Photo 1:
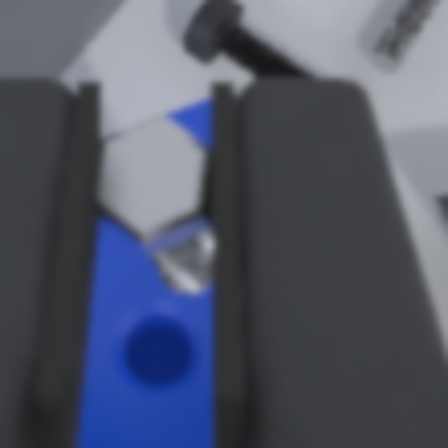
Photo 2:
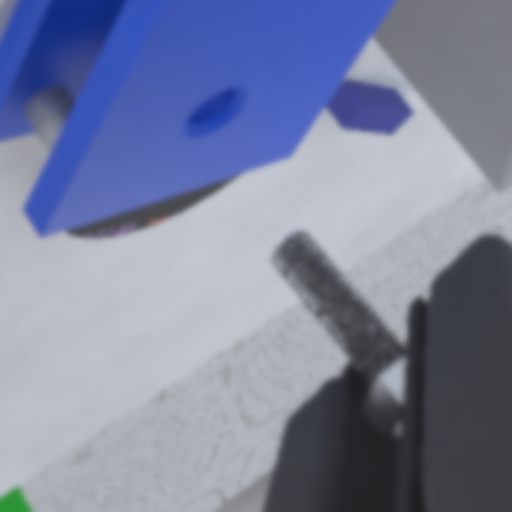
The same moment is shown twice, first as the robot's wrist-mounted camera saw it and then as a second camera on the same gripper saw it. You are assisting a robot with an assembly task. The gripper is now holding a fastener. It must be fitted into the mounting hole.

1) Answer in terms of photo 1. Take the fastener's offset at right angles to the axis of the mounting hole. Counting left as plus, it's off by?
-2.8 mm
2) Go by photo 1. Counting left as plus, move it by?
2.8 mm
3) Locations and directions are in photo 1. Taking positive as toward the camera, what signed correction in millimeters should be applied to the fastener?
+1.2 mm
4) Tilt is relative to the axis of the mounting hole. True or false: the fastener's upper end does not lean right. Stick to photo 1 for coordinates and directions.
true
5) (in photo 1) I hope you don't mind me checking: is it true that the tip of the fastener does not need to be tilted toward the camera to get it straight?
No
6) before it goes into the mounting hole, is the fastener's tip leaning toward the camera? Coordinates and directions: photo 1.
no
